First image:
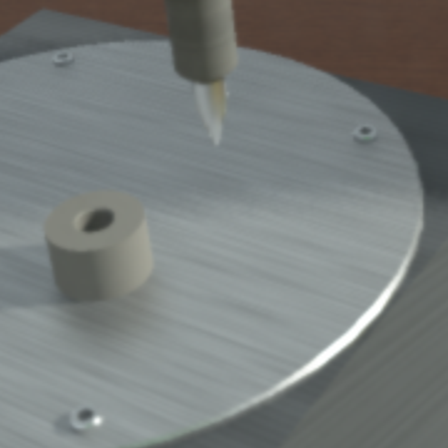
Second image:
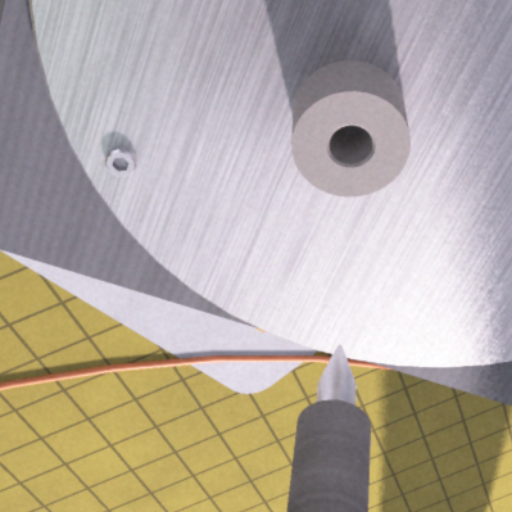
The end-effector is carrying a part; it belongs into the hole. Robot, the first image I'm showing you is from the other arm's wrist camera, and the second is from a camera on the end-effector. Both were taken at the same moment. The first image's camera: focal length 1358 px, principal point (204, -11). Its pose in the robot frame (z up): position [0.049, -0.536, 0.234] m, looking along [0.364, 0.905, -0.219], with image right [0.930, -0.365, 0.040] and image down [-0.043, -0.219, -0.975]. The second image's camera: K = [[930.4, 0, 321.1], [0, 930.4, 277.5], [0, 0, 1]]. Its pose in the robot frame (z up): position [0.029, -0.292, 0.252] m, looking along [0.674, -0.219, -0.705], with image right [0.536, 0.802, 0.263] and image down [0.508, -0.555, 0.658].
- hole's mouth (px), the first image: (94, 219)
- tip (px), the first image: (216, 143)
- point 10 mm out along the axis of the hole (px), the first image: (85, 174)
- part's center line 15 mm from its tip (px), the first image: (207, 72)
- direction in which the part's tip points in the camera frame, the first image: [0.11, 0.86, 0.50]
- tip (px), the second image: (339, 346)
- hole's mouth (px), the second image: (351, 146)
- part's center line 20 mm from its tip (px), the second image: (332, 441)
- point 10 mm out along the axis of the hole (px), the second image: (353, 178)
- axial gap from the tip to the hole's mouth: 19 mm
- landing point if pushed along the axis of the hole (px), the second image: (337, 277)
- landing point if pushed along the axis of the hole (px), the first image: (228, 230)
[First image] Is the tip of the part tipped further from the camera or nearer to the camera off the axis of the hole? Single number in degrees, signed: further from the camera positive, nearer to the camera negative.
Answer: +5
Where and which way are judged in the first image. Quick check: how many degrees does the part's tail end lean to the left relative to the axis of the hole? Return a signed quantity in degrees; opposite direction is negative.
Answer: 0
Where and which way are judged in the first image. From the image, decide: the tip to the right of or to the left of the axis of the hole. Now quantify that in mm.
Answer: 24 mm right
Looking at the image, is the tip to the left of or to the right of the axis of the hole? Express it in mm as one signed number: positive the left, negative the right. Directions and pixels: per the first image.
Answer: -24
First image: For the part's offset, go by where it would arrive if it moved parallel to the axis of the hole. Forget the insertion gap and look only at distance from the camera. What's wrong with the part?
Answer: Too close to the camera.
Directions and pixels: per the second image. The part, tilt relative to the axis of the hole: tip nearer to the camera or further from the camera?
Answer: nearer
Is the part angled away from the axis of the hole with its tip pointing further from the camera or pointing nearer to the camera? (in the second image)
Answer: nearer
